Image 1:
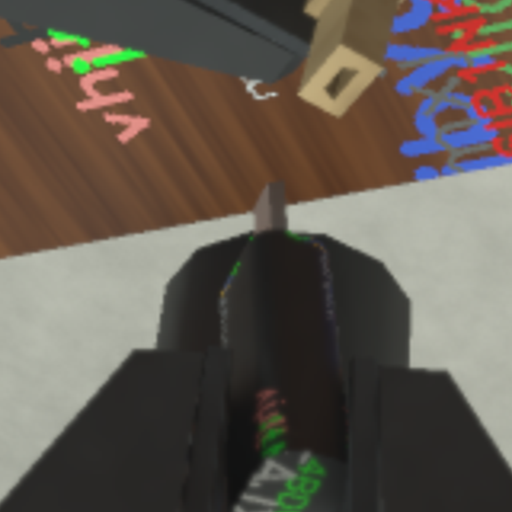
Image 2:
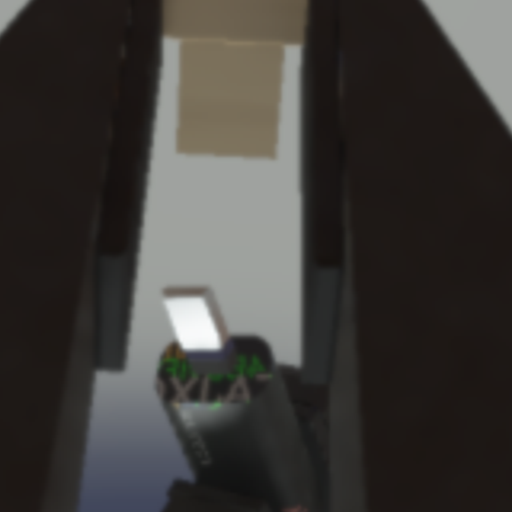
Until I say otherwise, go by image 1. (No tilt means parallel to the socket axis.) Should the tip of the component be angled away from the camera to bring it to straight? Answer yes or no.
no
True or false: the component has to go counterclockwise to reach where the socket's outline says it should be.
False.
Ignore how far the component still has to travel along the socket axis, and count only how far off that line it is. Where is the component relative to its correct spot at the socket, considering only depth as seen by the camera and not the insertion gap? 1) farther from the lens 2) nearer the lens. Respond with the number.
1
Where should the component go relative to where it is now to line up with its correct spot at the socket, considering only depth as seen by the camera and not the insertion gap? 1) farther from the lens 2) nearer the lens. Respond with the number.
2
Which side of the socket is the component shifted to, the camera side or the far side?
The far side, 2.1 mm.
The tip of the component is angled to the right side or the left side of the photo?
It is angled to the left side.
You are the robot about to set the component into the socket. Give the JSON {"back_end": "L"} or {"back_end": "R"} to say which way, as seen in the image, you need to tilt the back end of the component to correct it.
{"back_end": "L"}
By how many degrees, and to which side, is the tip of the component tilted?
12° to the left
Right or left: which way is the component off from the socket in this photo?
It's off to the left.
